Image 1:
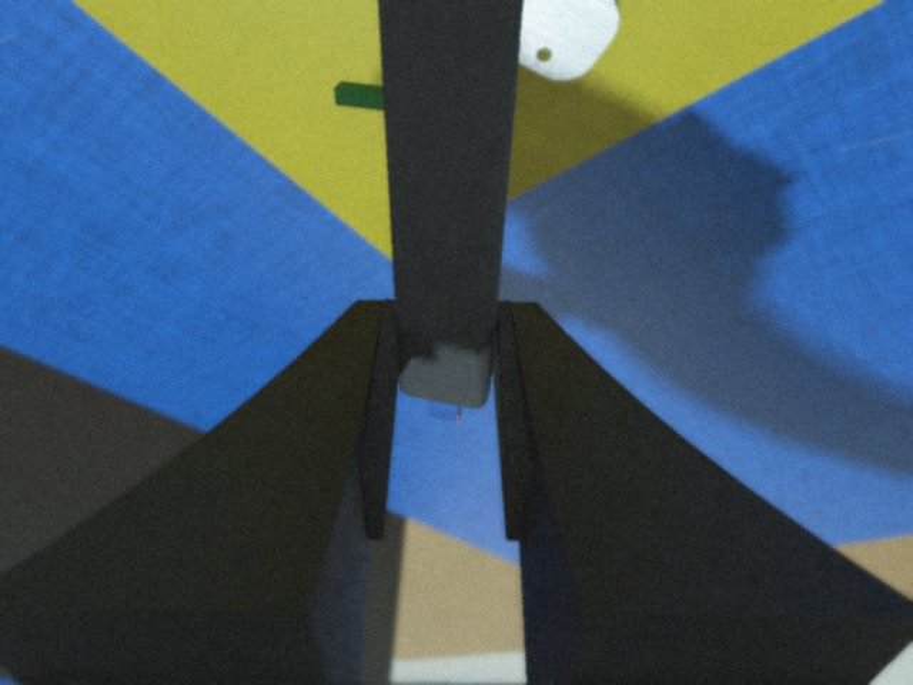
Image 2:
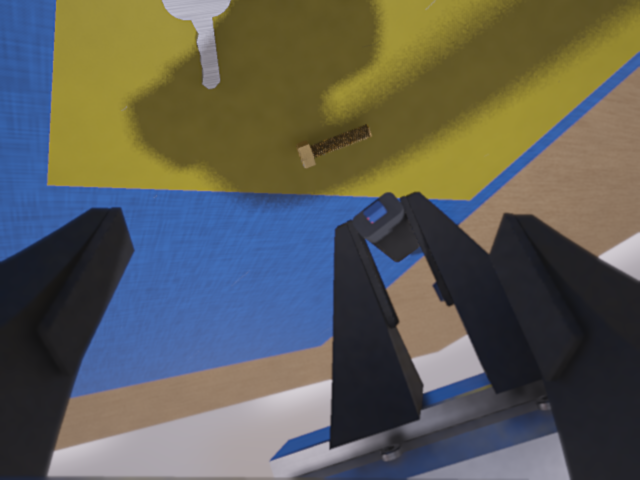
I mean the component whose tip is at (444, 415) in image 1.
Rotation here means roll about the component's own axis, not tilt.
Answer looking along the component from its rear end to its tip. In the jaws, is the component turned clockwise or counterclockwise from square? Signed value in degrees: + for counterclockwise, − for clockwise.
-14
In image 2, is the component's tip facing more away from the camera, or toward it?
Toward
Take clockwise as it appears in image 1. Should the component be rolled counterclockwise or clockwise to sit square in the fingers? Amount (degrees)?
14° counterclockwise
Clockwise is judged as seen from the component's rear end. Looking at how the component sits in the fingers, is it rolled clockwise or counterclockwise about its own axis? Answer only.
Clockwise
